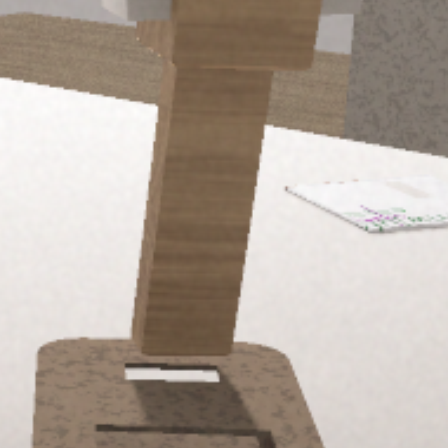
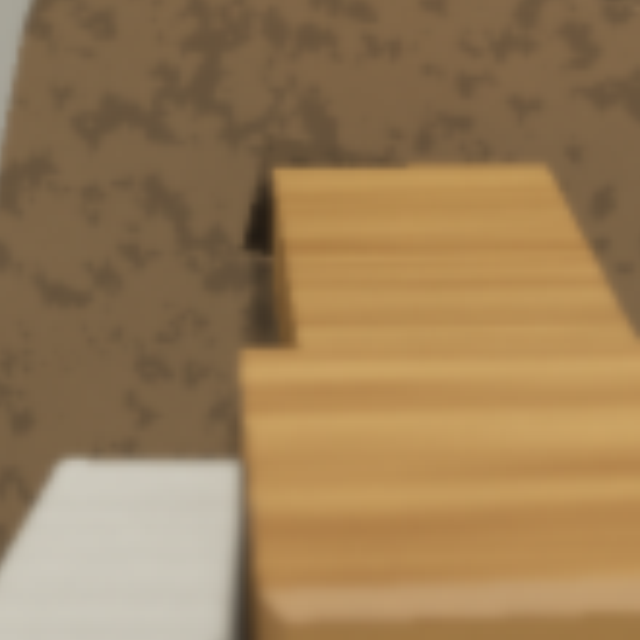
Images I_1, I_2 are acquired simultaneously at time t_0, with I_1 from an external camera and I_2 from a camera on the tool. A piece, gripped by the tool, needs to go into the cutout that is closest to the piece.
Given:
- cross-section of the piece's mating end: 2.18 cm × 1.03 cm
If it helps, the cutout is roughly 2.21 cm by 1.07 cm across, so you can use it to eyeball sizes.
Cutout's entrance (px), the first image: [172, 371]
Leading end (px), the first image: [179, 349]
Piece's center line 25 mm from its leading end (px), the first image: [193, 250]
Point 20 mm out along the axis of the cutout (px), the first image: [176, 292]
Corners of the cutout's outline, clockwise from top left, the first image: [124, 362], [217, 365], [221, 381], [126, 379]
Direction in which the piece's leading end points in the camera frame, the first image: [-0.05, 0.93, 0.35]
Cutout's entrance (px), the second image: [384, 221]
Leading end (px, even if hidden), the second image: [408, 224]
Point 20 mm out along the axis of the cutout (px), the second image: [387, 291]
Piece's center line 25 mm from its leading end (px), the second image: [439, 326]
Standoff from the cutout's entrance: 5 mm
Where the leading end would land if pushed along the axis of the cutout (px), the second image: [407, 208]
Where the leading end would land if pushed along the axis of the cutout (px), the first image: [178, 369]
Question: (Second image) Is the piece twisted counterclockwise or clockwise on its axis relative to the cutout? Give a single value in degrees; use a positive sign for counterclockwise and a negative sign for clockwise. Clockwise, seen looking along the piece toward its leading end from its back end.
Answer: +12.0
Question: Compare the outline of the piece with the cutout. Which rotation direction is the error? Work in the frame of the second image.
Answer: Counterclockwise
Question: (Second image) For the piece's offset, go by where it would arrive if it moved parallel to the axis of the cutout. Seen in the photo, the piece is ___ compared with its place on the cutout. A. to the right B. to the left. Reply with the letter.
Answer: A
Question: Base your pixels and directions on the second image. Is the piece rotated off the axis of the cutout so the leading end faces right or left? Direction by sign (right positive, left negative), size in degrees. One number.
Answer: -3.7
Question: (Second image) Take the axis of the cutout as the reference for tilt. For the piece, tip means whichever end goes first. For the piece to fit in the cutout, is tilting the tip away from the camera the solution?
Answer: Yes
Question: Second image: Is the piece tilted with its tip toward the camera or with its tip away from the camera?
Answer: It's tilted 2.0° with its tip toward the camera.
